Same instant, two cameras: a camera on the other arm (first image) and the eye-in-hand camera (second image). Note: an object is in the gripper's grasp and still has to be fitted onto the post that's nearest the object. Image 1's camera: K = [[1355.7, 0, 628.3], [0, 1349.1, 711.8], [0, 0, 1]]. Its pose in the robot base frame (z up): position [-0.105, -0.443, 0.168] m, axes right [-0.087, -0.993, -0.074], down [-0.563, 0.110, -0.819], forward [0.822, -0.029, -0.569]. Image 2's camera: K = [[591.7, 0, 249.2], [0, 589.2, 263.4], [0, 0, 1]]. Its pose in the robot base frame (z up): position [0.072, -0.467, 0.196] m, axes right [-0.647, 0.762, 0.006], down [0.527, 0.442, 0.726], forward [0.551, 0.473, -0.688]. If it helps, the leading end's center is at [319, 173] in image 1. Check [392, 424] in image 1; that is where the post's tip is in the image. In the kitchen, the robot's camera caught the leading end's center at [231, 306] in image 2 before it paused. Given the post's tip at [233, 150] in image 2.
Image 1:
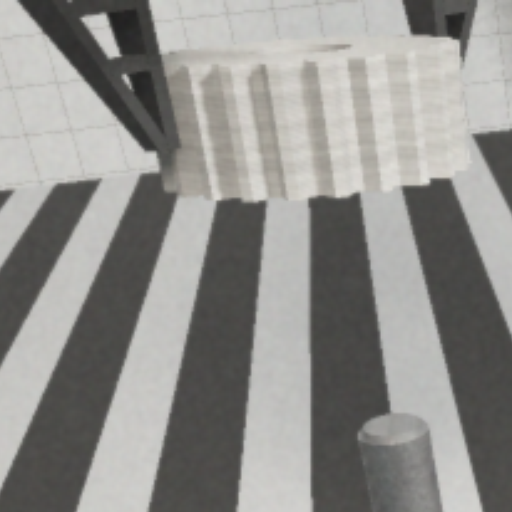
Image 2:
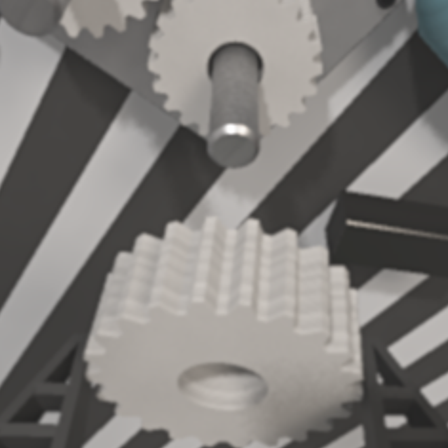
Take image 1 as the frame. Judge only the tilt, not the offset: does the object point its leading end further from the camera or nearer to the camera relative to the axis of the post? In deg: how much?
nearer, 4°
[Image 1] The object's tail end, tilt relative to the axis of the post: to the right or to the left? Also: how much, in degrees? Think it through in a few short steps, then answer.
Leading end at [319, 173]
10 mm back along its center line: [309, 111]
If it were straight, that would be at [307, 112]
The difference has a component of 2.8 px to the right
At about 5.91 px/mm, that's 2.8 / 5.91 = 0.5 mm
Its tail end leans asin(0.5 / 10) = 3° that way, so its leading end points to the left
Final answer: right, 3°
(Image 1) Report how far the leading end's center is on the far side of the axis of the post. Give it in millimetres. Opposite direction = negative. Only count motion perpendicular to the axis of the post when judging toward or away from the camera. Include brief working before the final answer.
Image 1: leading end at [319, 173], post at [392, 424]
Image 2: leading end at [231, 306], post at [233, 150]
Let g be the gap along the axis, d the offset away from image 1's camera, and s the offset to the right in image 1
s ≈ -4.5 mm
In image 1 it looks 44.5 mm out along the axis: 0.93 g + 0.37 d = 44.5
In image 2 it looks 0.3 mm across the axis (right is positive): -0.51 d - 0.86 s = 0.3
Solving: g = 45.1 mm, d = 7.0 mm
Final answer: 7.0
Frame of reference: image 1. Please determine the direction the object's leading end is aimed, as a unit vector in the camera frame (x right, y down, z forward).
[0.04, 0.86, 0.51]
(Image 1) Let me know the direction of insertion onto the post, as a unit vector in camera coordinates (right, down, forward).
[0.07, 0.82, 0.57]
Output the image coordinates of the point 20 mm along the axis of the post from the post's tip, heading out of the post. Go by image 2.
[232, 201]
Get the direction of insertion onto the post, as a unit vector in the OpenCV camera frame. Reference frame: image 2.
[-0.01, -0.73, 0.69]
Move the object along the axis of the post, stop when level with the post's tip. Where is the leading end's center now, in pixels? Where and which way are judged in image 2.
[234, 176]
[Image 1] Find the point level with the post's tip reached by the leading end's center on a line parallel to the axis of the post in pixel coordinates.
[366, 414]
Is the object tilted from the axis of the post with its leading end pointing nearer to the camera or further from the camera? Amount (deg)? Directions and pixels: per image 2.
nearer, 2°
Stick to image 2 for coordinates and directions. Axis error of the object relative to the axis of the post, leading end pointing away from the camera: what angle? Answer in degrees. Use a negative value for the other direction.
-2
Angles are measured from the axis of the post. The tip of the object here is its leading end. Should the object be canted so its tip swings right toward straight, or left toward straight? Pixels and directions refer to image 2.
Left
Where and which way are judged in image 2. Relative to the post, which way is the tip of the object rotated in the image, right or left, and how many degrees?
Right, 4 degrees
